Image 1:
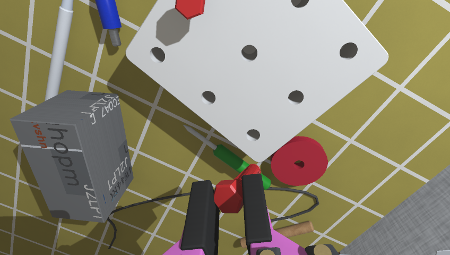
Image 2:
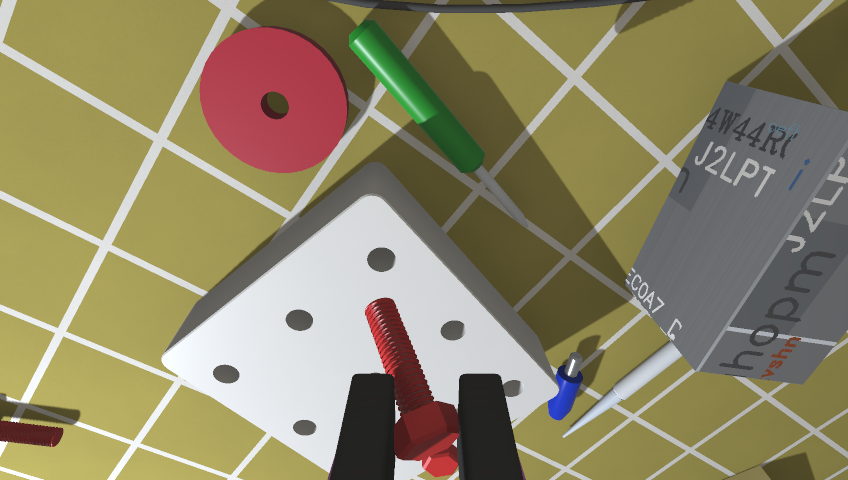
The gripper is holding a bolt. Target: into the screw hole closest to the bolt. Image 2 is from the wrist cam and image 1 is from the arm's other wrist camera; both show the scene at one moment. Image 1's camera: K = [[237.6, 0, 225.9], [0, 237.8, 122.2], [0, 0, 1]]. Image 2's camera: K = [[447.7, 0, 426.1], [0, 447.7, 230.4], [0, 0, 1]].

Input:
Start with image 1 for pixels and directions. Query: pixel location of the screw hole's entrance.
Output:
[253, 135]
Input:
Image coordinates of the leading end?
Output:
[254, 170]
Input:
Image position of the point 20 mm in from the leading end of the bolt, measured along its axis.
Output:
[239, 185]
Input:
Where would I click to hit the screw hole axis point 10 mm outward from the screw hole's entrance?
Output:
[253, 143]
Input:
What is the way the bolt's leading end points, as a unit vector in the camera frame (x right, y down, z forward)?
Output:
[0.44, -0.17, 0.88]
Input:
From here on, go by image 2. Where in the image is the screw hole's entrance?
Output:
[381, 259]
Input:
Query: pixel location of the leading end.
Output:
[379, 307]
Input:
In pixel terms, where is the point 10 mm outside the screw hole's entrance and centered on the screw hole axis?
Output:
[380, 277]
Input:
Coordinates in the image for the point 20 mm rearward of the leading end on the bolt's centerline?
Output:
[407, 380]
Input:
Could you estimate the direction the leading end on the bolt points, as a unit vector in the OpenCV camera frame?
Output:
[-0.37, -0.69, 0.62]
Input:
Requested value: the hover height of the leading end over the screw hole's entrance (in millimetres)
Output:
29.7
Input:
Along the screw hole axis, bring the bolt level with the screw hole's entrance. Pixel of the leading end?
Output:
[381, 247]
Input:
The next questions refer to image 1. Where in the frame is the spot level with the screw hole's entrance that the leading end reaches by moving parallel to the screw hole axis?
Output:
[253, 141]
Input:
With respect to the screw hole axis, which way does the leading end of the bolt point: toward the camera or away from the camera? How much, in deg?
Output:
17.5° away
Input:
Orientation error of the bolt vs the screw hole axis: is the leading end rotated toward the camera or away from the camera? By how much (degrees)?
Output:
17.5° away
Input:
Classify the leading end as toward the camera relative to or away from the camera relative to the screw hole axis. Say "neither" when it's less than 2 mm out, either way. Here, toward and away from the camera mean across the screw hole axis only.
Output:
Away
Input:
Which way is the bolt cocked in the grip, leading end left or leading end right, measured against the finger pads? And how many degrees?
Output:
21.5° right
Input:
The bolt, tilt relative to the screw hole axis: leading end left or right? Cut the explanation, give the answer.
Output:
Right
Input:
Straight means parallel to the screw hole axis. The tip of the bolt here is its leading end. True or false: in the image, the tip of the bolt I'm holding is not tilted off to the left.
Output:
True
